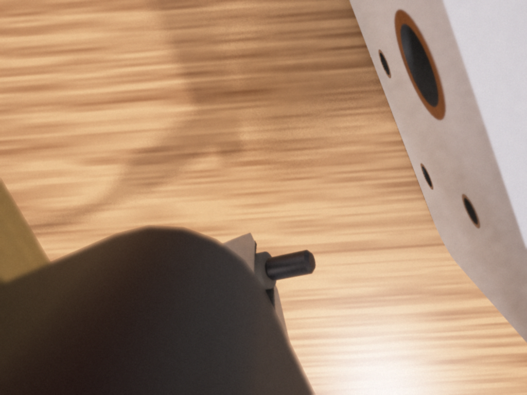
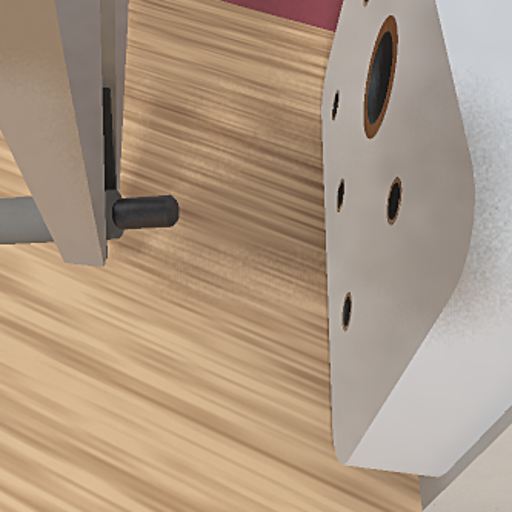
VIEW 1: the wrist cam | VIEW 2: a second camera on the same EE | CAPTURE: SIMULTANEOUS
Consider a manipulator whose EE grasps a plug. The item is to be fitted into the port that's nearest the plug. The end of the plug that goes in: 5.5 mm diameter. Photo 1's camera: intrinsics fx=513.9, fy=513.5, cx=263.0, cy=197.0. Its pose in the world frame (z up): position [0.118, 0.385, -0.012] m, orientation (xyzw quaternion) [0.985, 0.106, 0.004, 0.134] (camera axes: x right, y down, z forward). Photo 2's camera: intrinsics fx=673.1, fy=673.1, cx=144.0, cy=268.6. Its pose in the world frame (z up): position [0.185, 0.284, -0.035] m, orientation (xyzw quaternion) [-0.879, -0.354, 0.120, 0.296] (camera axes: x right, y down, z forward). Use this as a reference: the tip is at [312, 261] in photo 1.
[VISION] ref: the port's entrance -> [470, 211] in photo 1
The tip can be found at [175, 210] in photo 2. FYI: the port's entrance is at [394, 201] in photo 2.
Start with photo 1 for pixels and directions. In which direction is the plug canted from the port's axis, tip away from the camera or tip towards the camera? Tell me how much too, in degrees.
towards, 15°
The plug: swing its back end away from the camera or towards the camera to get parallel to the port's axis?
towards
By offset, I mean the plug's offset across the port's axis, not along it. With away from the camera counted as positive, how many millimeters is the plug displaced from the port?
6.6 mm
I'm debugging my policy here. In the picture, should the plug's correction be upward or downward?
Downward
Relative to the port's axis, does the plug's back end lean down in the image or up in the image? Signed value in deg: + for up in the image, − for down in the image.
10
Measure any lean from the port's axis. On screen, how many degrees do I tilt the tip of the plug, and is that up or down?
10°, up
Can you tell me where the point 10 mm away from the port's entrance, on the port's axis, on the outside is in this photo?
[424, 229]
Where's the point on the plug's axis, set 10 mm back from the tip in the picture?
[272, 269]
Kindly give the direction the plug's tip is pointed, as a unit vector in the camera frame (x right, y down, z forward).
[0.89, -0.23, -0.39]
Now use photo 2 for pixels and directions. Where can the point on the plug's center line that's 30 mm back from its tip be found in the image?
[22, 220]
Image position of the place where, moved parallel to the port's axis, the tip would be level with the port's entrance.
[381, 231]
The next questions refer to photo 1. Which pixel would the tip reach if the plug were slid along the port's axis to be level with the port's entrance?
[458, 201]
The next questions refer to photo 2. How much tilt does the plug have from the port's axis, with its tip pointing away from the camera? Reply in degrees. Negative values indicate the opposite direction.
-15
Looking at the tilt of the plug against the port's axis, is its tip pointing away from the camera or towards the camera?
towards
